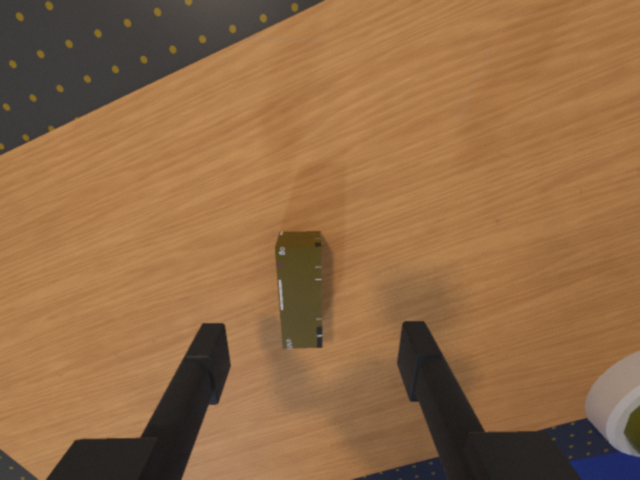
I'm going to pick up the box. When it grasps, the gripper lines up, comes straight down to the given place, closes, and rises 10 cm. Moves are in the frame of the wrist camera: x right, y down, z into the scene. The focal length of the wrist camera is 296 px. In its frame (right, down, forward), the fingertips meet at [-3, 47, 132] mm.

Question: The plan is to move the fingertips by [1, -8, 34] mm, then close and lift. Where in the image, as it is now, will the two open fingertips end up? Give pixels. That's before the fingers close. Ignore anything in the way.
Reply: [249, 309] and [385, 308]

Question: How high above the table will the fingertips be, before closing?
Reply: 13 mm

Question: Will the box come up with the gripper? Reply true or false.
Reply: true
